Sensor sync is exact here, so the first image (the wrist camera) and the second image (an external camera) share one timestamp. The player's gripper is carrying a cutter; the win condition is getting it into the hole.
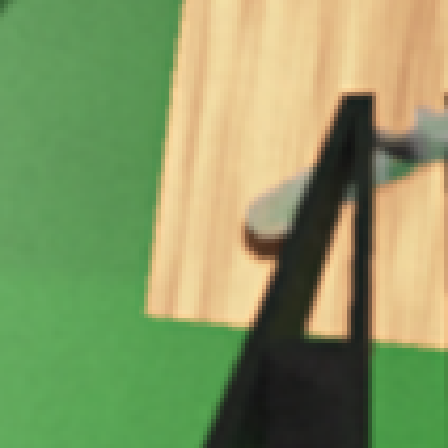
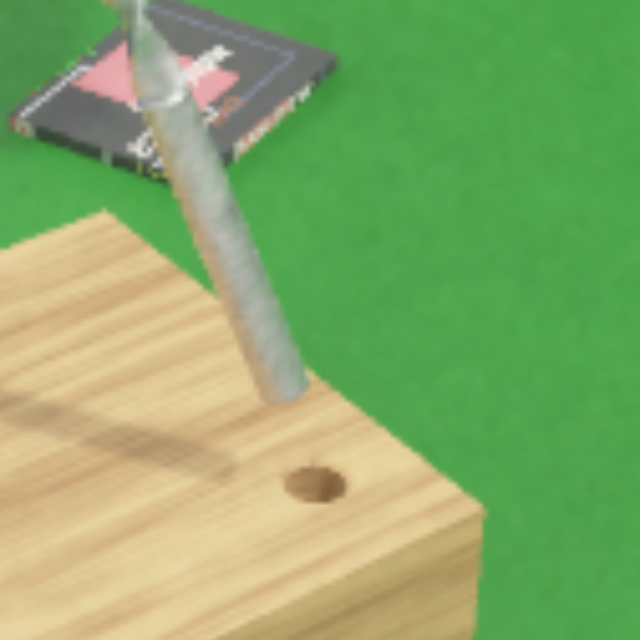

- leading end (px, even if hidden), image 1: (267, 215)
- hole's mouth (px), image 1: (267, 234)
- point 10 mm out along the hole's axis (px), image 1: (260, 249)
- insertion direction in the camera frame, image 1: [-0.01, 0.10, 0.99]
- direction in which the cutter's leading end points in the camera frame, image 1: [-0.29, 0.32, 0.90]
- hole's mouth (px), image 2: (316, 480)
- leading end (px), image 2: (286, 392)
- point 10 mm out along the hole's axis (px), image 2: (321, 390)
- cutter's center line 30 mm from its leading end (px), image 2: (169, 108)
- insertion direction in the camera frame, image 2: [-0.09, 0.82, 0.57]
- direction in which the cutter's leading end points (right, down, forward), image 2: [0.27, 0.80, 0.54]
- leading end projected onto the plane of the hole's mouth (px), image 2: (281, 493)
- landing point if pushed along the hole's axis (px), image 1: (274, 200)
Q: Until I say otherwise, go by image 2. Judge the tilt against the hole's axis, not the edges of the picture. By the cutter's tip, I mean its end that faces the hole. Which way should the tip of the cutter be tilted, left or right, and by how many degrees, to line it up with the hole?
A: Left, 21 degrees
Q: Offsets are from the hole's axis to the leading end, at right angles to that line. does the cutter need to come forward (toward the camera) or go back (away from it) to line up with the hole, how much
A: back, 2 mm
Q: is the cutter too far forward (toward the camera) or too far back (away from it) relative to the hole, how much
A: too far forward, 2 mm
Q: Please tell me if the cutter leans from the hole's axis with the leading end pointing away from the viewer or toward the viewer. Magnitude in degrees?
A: toward, 1°
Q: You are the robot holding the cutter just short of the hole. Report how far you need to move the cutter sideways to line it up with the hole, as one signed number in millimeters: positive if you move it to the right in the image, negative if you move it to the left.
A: +3 mm
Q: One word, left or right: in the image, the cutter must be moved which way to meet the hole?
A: right
